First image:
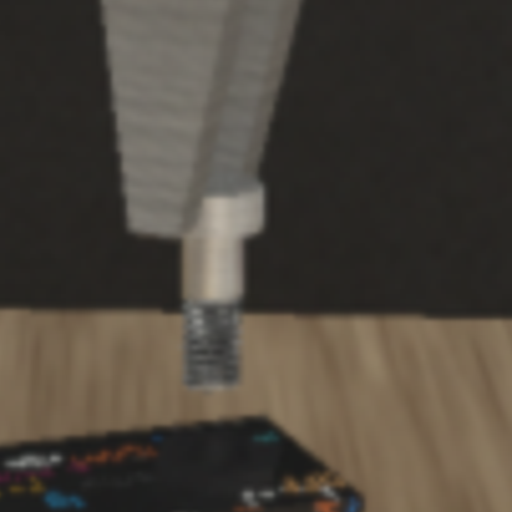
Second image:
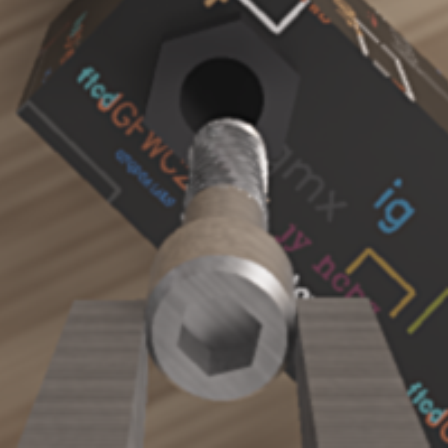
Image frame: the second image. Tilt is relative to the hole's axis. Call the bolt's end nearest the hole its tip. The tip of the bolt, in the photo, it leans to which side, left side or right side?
right

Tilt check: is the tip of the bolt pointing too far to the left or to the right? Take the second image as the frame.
right

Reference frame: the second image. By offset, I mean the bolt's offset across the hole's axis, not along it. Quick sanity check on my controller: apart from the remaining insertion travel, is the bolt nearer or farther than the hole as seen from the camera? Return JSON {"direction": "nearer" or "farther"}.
{"direction": "farther"}

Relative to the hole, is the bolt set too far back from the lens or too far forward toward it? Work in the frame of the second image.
Too far back from the lens, 1.5 mm.

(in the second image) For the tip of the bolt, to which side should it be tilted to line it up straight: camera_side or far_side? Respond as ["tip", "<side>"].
["tip", "far_side"]

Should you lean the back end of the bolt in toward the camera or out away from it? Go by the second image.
toward
